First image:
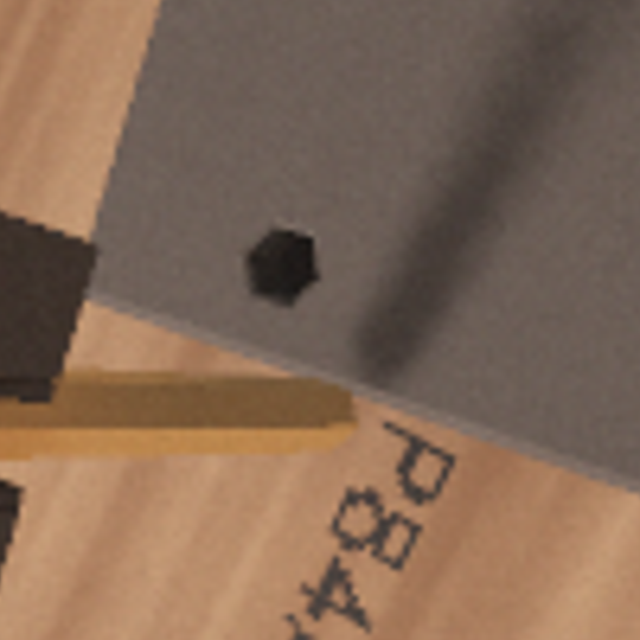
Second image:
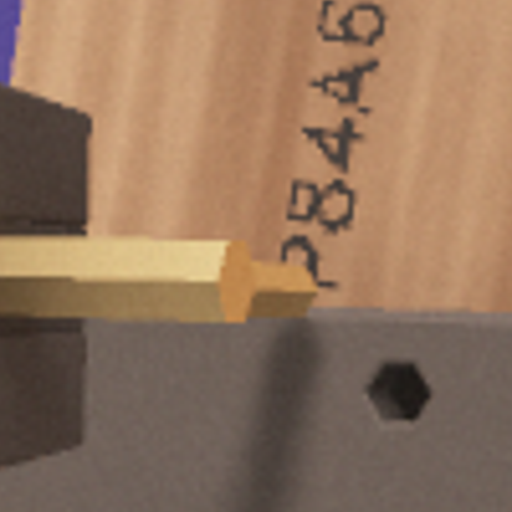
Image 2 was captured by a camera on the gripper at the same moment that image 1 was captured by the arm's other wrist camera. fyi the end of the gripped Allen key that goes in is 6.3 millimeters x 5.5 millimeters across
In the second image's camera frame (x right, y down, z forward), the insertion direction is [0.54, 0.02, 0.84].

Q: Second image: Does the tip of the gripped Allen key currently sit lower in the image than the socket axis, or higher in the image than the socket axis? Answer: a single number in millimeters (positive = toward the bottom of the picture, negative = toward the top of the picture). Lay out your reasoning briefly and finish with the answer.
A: Tip at [291, 291], socket at [397, 394]
Gap along the axis ≈ 4.9 mm
Pushed straight in, it lands at [309, 291]
Its miss has a component of 106.0 px toward the top of the picture
Scale that way ≈ 9.42 px/mm
Offset = 106.0 / 9.42 = 11.3 mm
Final answer: -11.3
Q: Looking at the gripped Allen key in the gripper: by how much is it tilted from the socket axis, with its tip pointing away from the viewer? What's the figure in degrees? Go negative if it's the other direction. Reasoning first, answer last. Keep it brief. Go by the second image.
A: If it were straight, the gripped Allen key would be seen about 22° from end-on
It's seen about 22° from end-on
Its back end leans 22 - 22 = 0°
Final answer: 0
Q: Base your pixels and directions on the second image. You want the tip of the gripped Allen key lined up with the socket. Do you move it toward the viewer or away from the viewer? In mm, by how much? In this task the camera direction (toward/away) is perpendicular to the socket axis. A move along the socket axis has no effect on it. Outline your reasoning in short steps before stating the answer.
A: The second image: tip at [291, 291], socket at [397, 394]
The first image: tip at [326, 414], socket at [281, 264]
Let g be the gap along the axis, d the offset away from the second image's camera, and s the offset downward in the second image
s ≈ -11.3 mm
In the second image it looks 9.4 mm out along the axis: 0.34 g + 0.94 d + 0.07 s = 9.4
In the first image it looks -5.7 mm out along the axis: 0.4 g - 0.92 d - 0.07 s = -5.7
Solving: g = 4.8 mm, d = 9.1 mm
Final answer: toward, 9.1 mm
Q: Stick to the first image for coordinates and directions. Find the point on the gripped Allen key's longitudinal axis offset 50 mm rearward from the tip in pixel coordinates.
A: [34, 412]
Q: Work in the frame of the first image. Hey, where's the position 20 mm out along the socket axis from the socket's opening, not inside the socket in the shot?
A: [182, 249]
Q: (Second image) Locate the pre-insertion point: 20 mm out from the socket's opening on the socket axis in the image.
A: [326, 401]
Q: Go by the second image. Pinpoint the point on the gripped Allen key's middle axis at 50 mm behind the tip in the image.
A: [66, 281]
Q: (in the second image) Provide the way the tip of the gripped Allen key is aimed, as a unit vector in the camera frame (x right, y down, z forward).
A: [0.54, 0.03, 0.84]
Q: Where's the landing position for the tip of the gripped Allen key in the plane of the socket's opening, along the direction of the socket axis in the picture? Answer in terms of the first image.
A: [348, 415]
